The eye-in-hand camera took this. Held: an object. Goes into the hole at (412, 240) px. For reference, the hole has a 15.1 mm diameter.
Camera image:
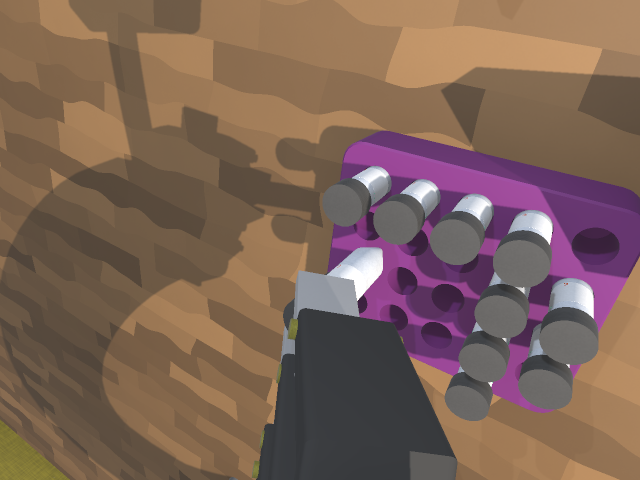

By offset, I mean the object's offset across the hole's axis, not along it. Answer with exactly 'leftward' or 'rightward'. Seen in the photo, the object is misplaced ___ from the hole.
leftward
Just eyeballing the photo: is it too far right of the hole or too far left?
It's too far left.
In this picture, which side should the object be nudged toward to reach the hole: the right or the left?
It should be nudged toward the right.
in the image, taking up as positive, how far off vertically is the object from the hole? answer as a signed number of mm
+0.8 mm
